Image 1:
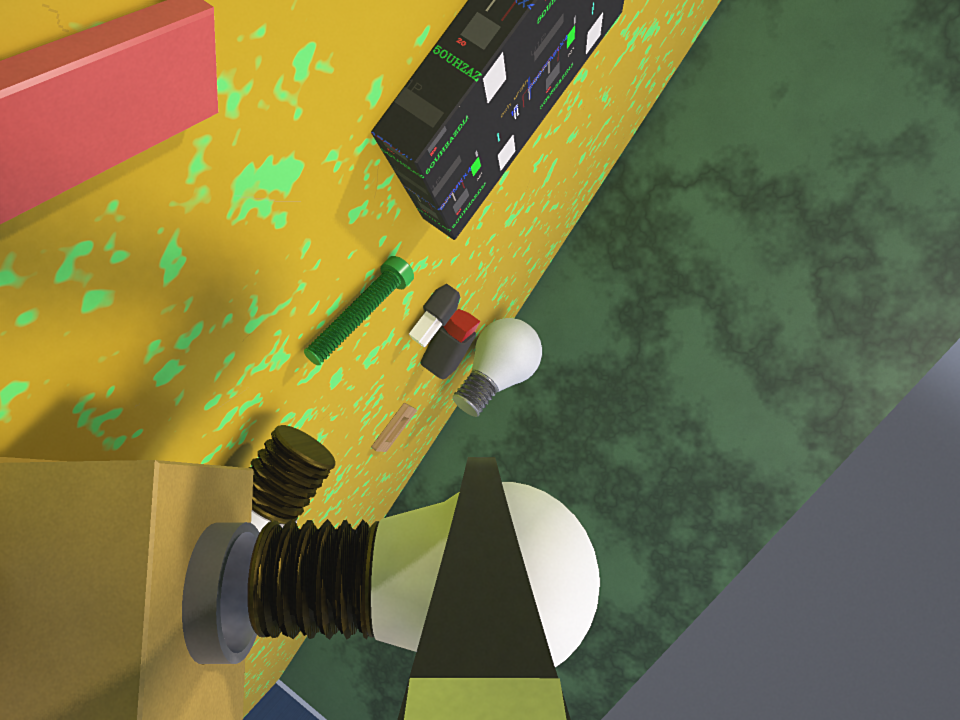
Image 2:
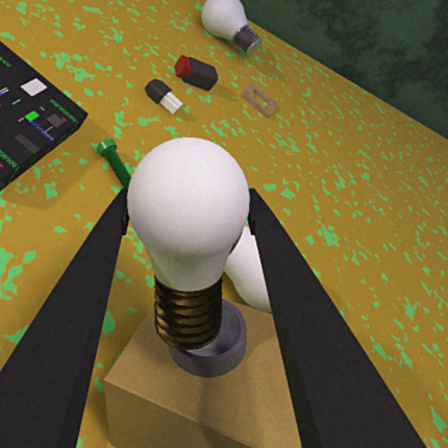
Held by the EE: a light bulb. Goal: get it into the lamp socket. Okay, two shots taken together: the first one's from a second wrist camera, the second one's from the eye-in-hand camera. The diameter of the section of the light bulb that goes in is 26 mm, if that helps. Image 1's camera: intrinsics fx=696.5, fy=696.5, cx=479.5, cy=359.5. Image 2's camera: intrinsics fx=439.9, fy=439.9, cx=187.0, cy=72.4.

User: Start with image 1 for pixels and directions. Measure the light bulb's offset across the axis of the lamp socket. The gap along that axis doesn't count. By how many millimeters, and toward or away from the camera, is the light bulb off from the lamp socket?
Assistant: 9.2 mm toward the camera.
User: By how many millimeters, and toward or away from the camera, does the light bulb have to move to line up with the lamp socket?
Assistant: 9.2 mm away from the camera.
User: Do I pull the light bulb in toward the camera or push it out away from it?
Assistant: Push it out away from the camera, 9.2 mm.
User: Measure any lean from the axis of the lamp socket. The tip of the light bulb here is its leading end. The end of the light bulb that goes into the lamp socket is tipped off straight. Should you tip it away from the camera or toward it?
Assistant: away
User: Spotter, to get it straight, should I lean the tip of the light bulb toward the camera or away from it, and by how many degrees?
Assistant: Away from the camera, 2.2°
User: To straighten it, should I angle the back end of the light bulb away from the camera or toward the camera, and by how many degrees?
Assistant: Toward the camera, 2.2 degrees
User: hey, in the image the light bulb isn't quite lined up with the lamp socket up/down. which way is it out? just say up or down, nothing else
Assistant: up
